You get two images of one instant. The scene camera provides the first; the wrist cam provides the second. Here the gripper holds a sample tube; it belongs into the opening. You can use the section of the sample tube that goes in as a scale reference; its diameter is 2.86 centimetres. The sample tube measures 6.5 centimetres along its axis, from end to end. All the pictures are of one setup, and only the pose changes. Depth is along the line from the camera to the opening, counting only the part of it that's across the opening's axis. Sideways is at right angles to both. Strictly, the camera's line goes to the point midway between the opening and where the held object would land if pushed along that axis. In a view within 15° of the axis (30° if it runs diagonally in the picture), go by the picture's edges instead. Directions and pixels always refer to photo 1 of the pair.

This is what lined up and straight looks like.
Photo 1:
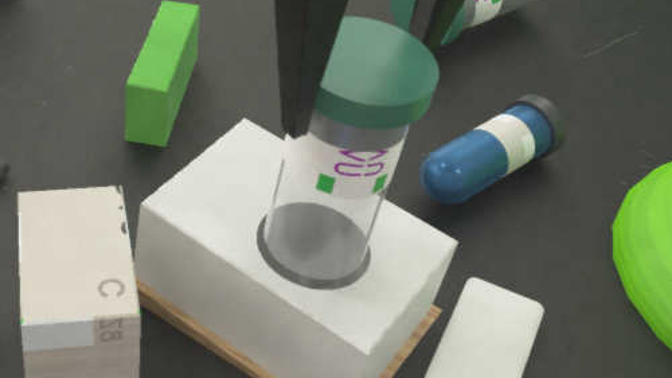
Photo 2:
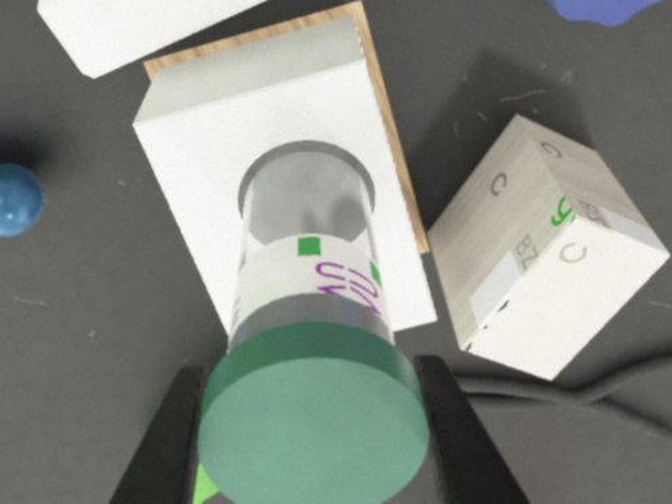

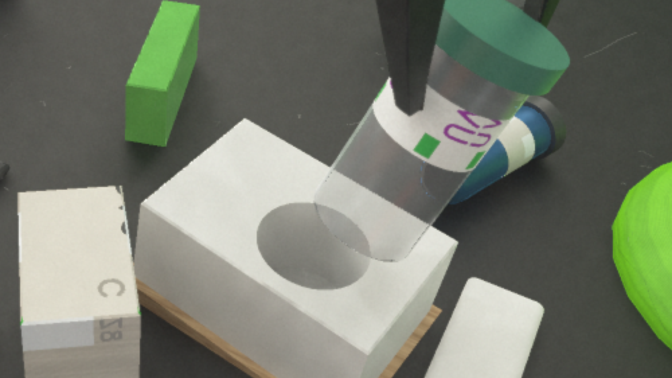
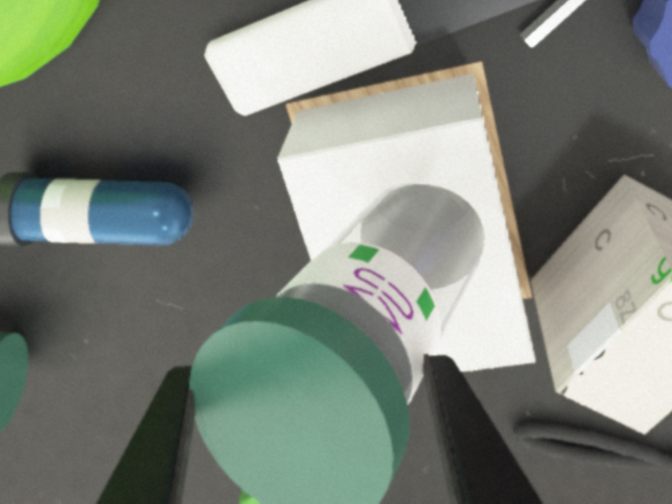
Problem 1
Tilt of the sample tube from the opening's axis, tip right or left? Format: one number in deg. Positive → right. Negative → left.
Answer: -14.5

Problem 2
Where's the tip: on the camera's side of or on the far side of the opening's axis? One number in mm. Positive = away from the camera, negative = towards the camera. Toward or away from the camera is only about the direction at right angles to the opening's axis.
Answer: -6

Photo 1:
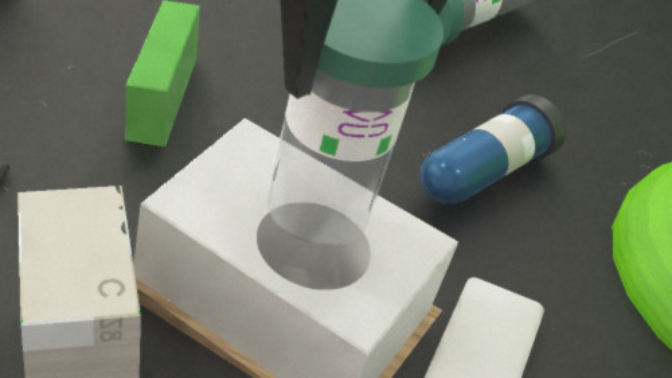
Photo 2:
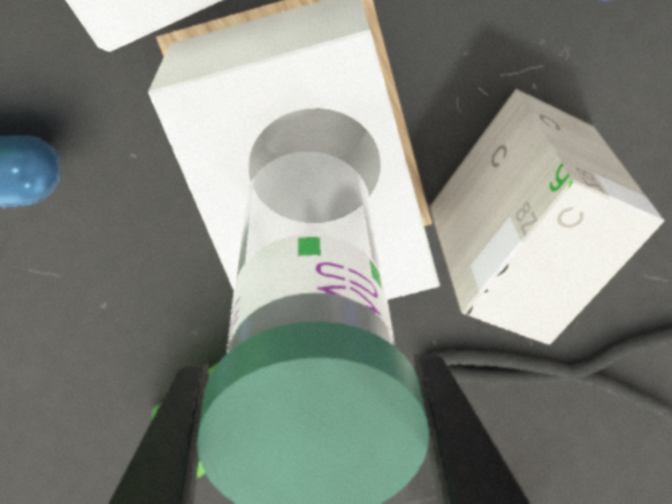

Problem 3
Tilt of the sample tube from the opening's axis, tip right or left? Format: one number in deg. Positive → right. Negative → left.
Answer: 0.0

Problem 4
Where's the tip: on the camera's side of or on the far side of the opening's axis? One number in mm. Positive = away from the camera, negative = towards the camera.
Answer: 4

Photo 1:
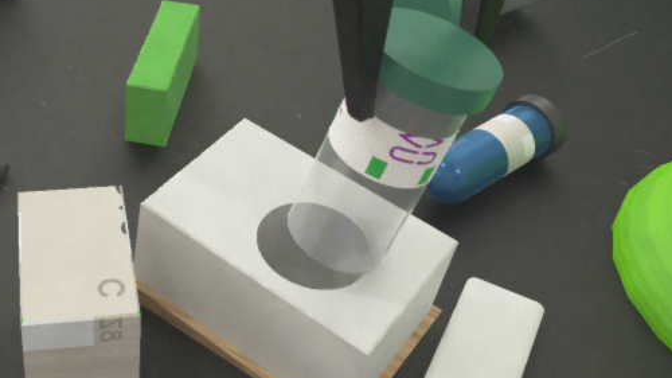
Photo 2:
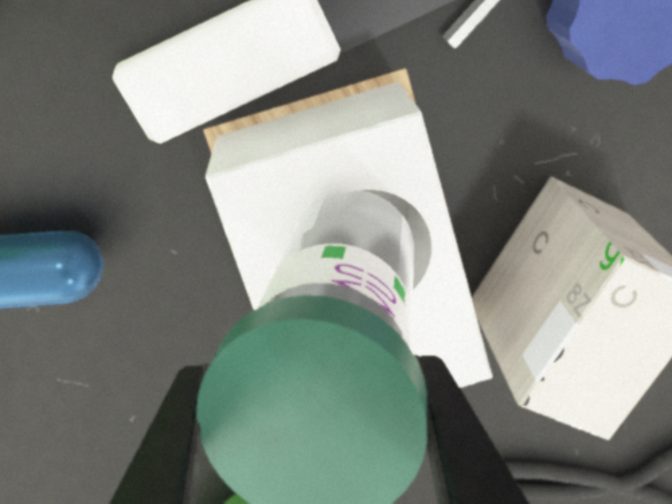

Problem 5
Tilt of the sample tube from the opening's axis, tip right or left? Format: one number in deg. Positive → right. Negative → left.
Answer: -8.5

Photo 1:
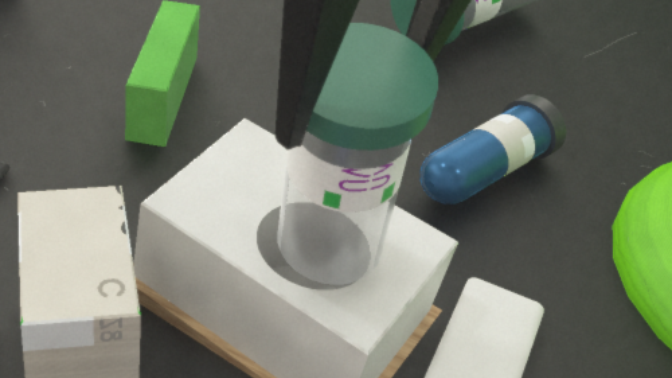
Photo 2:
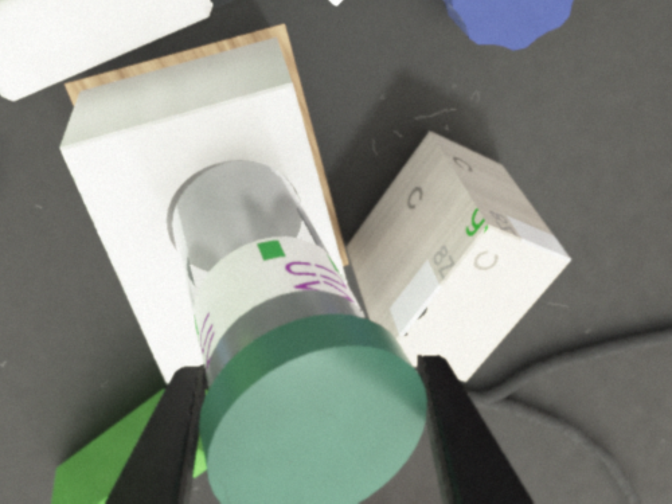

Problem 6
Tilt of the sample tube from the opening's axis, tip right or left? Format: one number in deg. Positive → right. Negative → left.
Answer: 3.7

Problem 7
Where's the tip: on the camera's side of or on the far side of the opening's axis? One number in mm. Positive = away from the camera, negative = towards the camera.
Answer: -3

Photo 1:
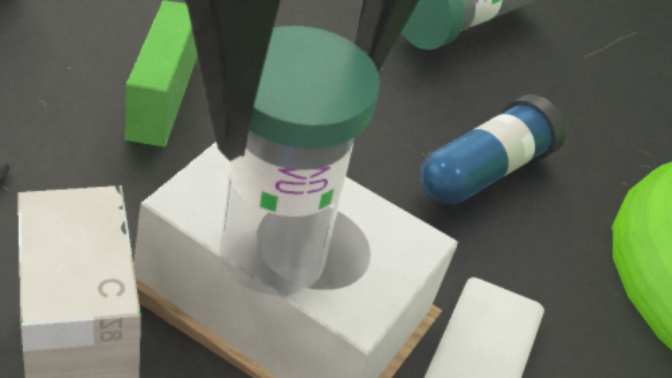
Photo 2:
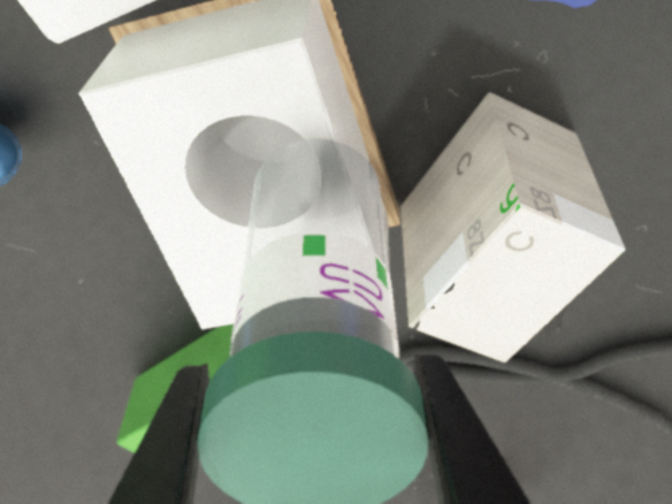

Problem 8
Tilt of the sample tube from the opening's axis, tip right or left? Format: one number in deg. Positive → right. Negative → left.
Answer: 2.5

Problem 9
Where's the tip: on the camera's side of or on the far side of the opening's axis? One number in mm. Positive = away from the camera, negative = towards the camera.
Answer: -11
